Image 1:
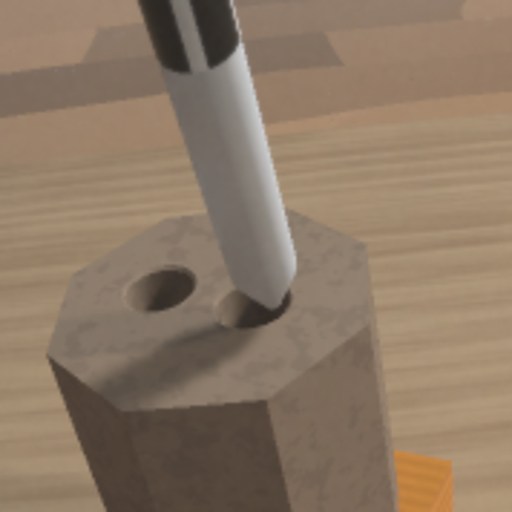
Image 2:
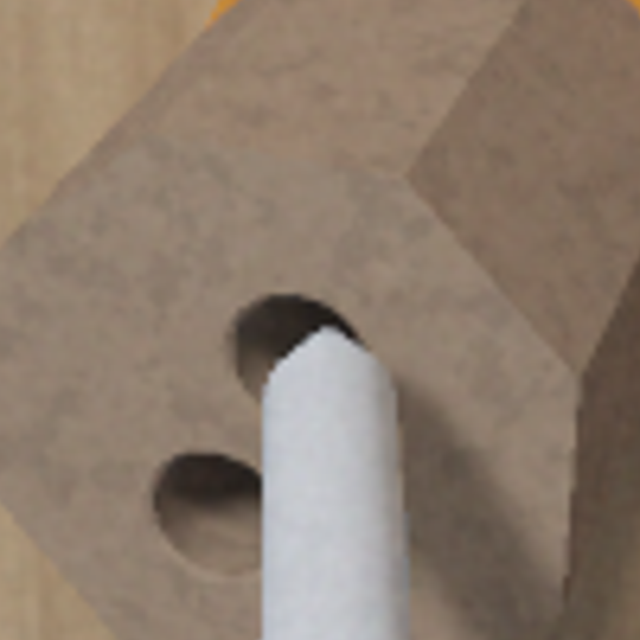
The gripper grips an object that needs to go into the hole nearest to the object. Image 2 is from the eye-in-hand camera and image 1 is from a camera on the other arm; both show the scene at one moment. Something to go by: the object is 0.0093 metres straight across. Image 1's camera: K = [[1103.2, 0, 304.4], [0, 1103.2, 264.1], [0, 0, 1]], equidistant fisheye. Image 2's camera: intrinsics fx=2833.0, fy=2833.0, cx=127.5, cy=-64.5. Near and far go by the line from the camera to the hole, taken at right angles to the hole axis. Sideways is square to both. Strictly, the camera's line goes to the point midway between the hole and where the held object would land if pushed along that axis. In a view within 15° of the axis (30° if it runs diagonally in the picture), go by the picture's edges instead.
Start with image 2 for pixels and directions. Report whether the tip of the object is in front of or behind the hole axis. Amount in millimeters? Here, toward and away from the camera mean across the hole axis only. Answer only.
in front, 4 mm
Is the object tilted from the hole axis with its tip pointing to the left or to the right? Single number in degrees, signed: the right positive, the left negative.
-16
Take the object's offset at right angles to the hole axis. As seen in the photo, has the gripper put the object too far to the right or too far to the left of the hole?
It has put it too far to the right.
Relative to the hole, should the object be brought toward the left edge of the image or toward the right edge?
It should be brought toward the left edge.
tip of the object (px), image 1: (273, 302)
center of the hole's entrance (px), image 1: (251, 302)
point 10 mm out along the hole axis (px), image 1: (239, 246)
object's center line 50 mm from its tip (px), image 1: (196, 39)
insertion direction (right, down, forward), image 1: [0.14, 0.81, 0.57]
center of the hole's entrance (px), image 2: (297, 365)
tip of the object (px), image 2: (328, 342)
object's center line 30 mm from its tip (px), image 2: (335, 575)
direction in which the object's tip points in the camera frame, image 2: [0.05, -0.36, 0.93]
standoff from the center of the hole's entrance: 2 mm
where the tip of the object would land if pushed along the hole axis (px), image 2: (336, 330)
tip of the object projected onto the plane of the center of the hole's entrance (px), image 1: (275, 312)
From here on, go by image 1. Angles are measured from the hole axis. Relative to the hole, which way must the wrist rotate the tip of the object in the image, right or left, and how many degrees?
Left, 3 degrees
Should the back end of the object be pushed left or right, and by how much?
Right, 3°
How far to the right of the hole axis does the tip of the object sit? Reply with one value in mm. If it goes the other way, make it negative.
3
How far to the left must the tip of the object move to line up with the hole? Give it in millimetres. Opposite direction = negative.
3
